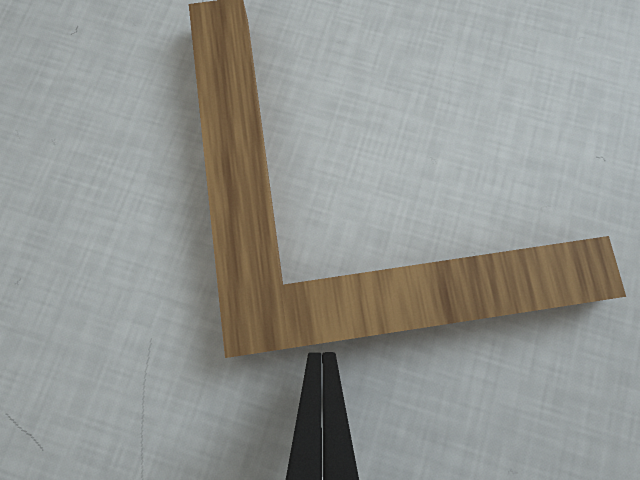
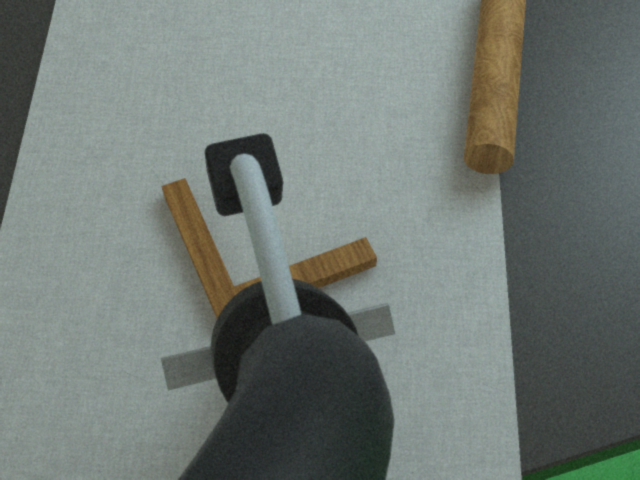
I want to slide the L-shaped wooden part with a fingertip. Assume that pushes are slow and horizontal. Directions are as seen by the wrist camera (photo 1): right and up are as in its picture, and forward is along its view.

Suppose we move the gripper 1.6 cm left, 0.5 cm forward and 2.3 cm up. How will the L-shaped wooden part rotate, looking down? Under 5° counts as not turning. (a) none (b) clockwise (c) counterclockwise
b

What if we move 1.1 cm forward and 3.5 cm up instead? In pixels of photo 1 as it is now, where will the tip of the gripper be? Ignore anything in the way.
[321, 247]
